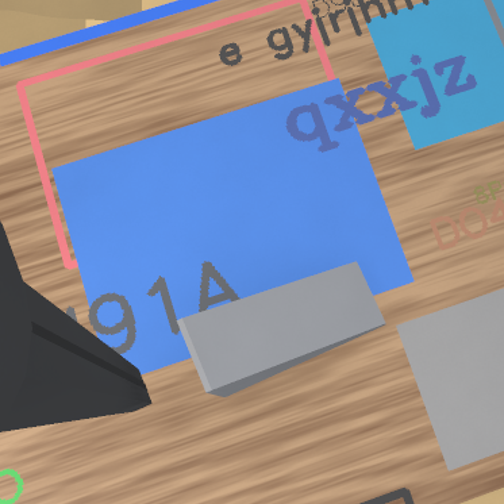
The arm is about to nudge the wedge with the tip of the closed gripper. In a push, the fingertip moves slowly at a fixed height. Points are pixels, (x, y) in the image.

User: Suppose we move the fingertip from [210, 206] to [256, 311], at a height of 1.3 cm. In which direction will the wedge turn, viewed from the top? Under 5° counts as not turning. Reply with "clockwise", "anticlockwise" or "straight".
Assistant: straight
